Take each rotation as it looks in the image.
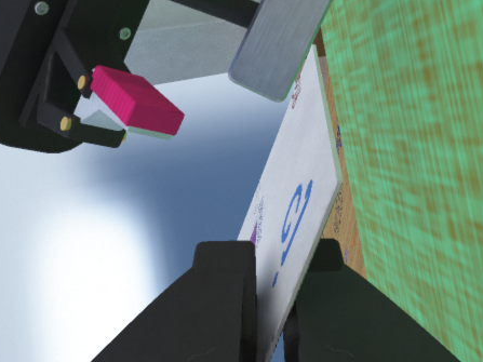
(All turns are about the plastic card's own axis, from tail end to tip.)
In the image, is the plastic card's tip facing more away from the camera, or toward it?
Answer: away
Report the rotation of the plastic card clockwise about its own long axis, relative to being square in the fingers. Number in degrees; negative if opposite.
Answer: 21
